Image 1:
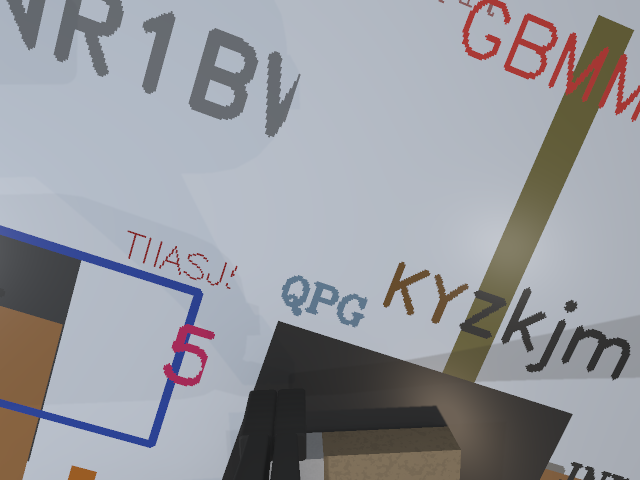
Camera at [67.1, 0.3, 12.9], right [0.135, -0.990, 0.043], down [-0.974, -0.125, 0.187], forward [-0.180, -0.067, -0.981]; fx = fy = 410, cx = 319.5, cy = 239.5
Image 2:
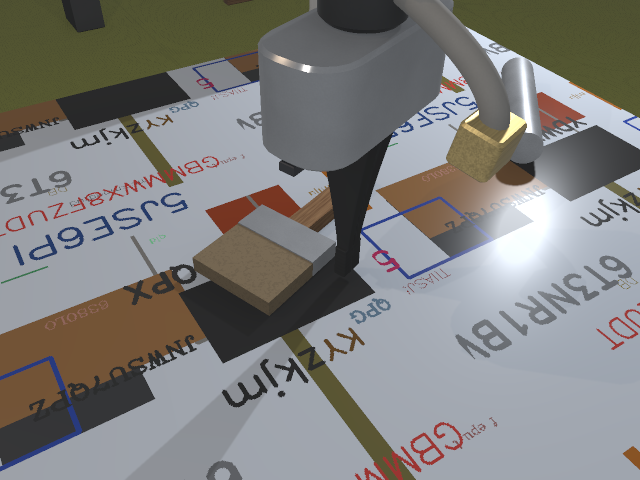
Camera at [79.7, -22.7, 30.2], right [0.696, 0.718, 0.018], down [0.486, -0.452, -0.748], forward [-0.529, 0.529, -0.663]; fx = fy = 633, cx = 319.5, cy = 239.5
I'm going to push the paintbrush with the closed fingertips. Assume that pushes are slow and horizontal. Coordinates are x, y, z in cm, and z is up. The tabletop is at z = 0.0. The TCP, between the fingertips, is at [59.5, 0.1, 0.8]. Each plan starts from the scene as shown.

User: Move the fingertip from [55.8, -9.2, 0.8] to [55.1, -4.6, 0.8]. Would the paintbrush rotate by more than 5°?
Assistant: No

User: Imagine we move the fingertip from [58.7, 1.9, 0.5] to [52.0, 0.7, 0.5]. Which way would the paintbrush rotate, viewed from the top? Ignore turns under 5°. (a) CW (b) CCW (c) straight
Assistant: b

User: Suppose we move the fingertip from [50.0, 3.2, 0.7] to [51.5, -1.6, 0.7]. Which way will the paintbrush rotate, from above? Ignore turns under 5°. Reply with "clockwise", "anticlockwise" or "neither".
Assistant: anticlockwise

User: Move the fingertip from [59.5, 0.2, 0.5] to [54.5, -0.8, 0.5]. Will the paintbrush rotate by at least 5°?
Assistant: No

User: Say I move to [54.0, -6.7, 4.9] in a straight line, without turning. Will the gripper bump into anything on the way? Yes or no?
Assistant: No

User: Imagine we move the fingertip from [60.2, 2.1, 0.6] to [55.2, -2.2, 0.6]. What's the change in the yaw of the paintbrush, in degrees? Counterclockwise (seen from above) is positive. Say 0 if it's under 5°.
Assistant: -14

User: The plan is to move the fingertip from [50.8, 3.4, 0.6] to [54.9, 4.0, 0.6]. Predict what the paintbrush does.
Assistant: It slides, and turns clockwise by about 20° (seen from above).

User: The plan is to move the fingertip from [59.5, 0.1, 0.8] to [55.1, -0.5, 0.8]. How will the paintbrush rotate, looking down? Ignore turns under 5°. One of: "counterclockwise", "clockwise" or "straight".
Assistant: straight

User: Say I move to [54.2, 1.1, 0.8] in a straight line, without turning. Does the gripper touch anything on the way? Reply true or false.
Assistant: true
